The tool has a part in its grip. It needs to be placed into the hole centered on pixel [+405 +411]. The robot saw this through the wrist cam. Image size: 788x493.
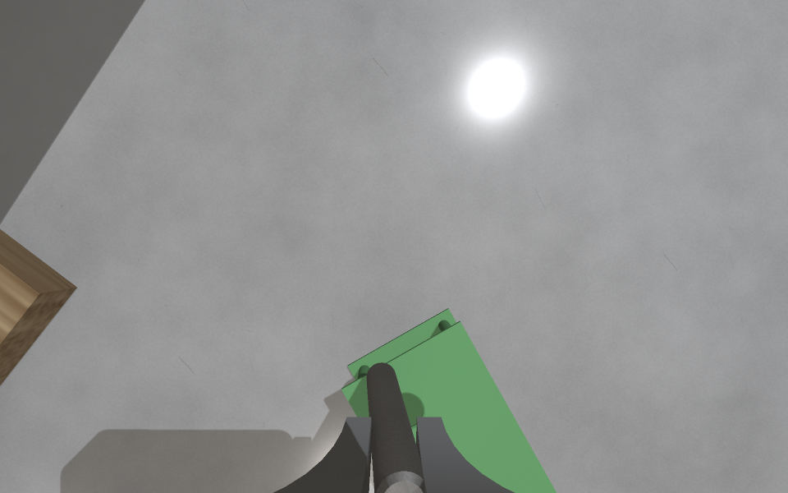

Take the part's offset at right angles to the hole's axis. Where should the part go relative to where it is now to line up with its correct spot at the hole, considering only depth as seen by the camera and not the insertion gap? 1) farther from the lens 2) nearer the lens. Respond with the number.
1

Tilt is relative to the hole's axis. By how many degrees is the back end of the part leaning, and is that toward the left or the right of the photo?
3°, toward the right.

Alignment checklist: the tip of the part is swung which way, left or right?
left

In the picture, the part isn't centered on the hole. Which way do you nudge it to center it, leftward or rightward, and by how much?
Rightward, 8.2 mm

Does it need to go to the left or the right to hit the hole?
right
